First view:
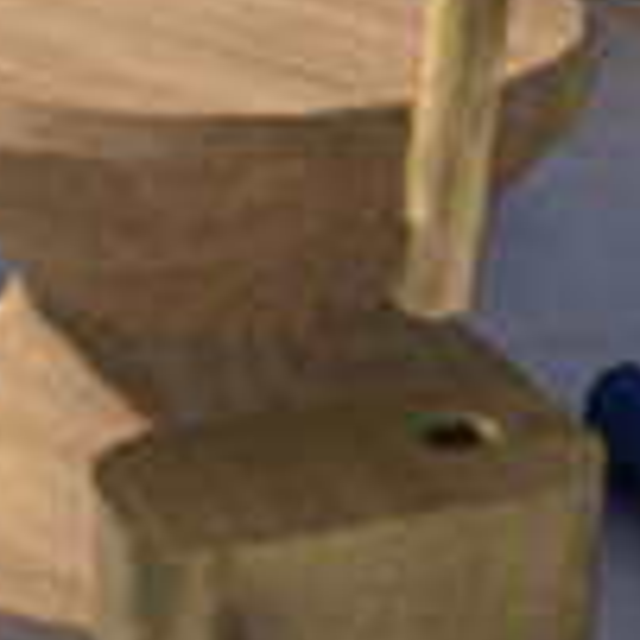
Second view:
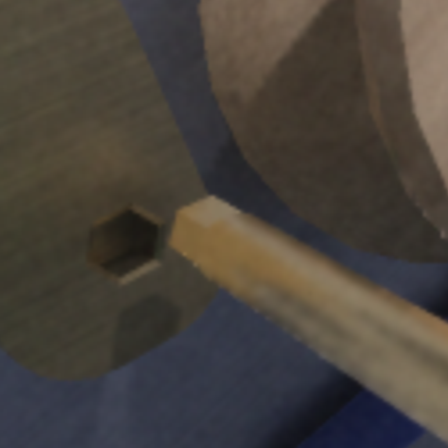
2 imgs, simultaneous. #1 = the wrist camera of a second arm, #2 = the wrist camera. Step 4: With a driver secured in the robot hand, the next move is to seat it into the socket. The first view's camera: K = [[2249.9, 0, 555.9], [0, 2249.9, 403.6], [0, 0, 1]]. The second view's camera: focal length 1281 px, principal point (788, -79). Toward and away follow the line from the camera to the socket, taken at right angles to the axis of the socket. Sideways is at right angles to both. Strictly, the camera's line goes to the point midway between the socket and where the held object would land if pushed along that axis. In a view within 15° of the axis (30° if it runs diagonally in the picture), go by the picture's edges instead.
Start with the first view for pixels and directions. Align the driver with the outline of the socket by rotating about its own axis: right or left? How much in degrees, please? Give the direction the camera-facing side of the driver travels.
Right, 4.2 degrees

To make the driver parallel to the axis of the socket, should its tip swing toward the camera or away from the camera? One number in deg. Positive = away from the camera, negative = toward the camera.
1.2

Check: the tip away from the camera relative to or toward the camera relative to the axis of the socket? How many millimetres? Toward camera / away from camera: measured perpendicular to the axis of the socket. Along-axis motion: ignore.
Away, 5 mm

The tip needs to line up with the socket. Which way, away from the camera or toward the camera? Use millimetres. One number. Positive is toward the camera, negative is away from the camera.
5

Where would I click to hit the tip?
(427, 305)

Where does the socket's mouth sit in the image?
(452, 430)

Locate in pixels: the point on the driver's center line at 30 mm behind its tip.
(465, 26)

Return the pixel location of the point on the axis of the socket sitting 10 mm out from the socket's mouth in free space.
(455, 343)

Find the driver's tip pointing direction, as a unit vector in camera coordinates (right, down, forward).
[-0.15, 0.91, 0.40]

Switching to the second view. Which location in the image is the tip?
(202, 228)

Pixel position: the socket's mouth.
(127, 244)

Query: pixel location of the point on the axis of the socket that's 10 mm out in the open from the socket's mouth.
(153, 256)

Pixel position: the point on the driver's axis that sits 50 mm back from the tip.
(401, 351)

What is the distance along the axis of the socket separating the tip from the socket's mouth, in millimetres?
12 mm

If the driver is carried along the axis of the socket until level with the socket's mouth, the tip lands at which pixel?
(168, 215)

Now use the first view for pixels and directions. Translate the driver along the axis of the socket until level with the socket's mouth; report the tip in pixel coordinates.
(424, 410)
